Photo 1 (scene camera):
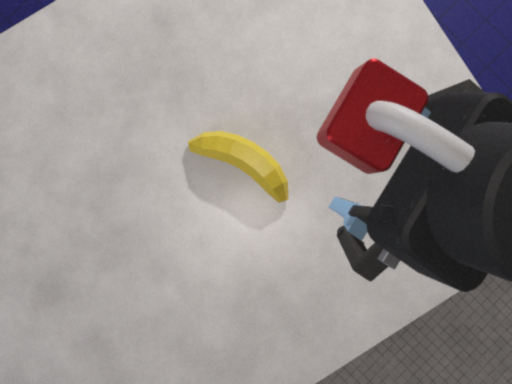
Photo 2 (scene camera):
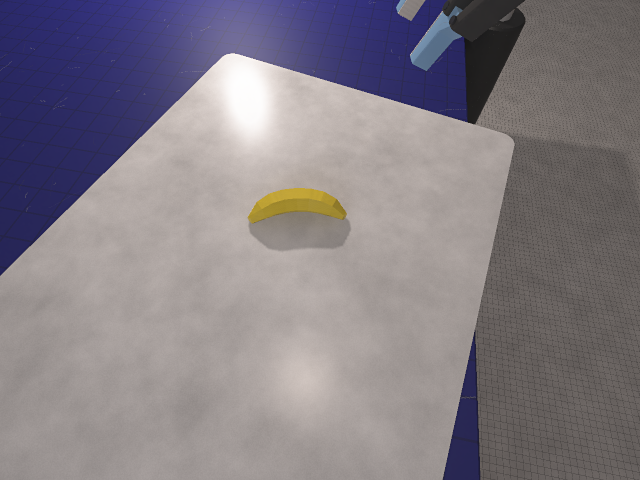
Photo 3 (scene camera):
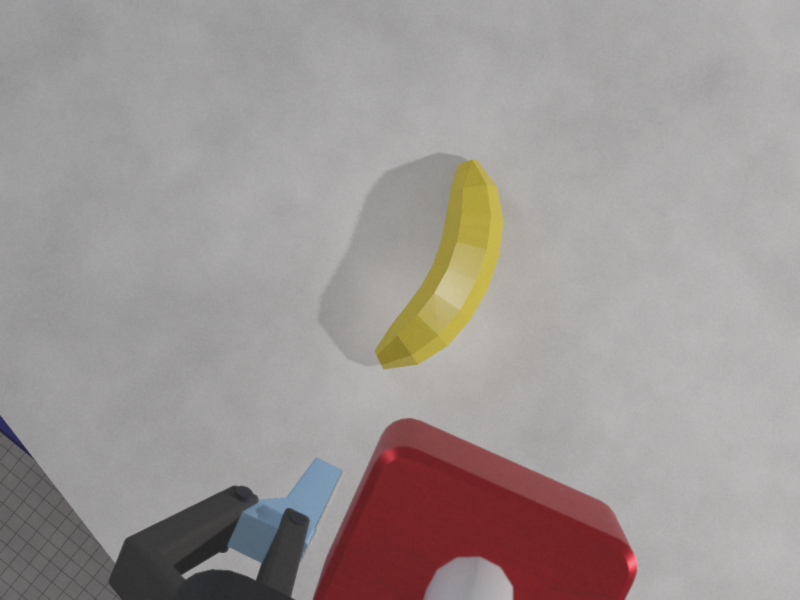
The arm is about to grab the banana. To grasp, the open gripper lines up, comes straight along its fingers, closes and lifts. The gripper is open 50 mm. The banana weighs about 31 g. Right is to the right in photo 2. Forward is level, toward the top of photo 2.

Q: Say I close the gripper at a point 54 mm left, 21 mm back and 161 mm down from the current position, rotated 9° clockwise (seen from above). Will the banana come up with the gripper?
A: Yes
